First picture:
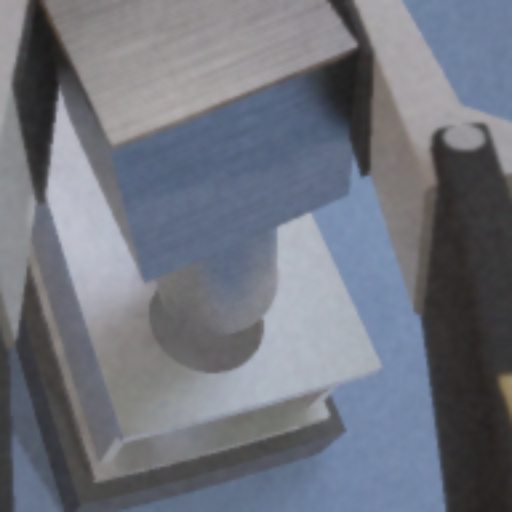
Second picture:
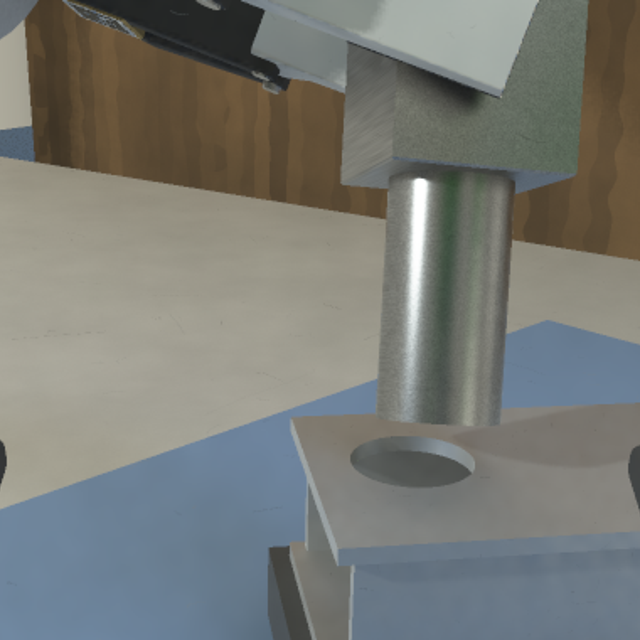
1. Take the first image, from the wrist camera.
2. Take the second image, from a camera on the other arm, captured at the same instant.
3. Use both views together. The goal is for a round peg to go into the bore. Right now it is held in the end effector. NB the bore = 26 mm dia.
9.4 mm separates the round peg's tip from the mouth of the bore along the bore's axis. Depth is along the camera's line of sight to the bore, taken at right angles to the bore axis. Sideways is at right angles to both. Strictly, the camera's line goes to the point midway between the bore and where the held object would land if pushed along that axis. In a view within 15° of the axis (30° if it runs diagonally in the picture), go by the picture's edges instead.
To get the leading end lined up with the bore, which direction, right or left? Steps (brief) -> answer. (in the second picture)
Leading end at [437, 420], bore at [412, 460]
Gap along the axis ≈ 9.4 mm
Pushed straight in, it lands at [434, 462]
Its miss has a component of 22.4 px right
Scale that way ≈ 4.83 px/mm
Offset = 22.4 / 4.83 = 4.6 mm
So: Left
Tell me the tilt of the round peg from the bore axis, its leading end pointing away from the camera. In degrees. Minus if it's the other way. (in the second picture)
-19
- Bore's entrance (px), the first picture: [207, 318]
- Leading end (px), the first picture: [218, 281]
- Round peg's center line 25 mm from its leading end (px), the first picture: [211, 224]
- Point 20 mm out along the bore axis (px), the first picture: [233, 277]
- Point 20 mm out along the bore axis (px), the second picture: [417, 370]
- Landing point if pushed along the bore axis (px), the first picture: [206, 300]
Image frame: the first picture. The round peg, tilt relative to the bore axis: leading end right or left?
Right
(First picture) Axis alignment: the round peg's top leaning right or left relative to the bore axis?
Left
